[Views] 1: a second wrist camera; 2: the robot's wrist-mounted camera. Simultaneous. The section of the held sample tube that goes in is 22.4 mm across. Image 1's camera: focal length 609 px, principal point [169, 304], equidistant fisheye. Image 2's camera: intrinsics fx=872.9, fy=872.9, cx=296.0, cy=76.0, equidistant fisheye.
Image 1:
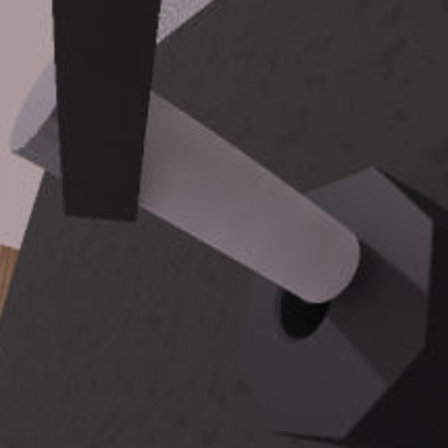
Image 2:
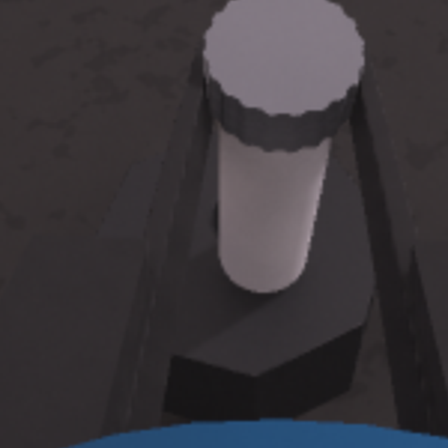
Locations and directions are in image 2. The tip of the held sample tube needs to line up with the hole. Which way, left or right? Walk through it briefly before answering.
Leading end at [262, 253], hole at [256, 213]
Gap along the axis ≈ 4.2 mm
Pushed straight in, it lands at [262, 262]
Its miss has a component of 7.2 px right
Scale that way ≈ 3.74 px/mm
Offset = 7.2 / 3.74 = 1.9 mm
Answer: left

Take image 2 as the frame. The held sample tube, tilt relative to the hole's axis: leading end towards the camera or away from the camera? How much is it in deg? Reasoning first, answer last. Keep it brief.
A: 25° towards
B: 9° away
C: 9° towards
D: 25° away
If it were straight, the held sample tube would be seen about 33° from end-on
It's seen about 24° from end-on
Its tail end leans 33 - 24 = 9° towards the camera, so its leading end points away from the camera
Answer: B

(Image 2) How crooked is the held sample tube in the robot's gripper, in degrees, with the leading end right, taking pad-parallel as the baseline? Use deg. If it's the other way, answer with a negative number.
-3

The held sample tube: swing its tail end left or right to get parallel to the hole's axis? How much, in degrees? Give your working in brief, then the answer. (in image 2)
Leading end at [262, 253]
50 mm back along its center line: [273, 157]
If it were straight, that would be at [264, 125]
The difference has a component of 8.4 px right
At about 4.74 px/mm, that's 8.4 / 4.74 = 1.8 mm
Its tail end leans asin(1.8 / 50) = 2° that way, so its leading end points left
Answer: 2° left

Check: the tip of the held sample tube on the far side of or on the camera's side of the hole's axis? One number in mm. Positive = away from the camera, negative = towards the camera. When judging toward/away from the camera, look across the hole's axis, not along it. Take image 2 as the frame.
-15.8
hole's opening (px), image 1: [301, 298]
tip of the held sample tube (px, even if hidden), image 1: [327, 265]
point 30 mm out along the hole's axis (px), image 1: [216, 267]
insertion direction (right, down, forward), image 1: [0.86, 0.27, 0.43]
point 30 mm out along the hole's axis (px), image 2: [256, 142]
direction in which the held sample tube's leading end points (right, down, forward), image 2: [-0.08, 0.58, 0.81]
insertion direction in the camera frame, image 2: [-0.04, 0.71, 0.71]
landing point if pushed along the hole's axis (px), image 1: [339, 270]

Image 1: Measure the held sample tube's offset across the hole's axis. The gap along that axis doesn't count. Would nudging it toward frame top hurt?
Yes

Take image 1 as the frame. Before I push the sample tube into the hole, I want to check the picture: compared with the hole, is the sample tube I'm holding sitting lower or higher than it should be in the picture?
higher
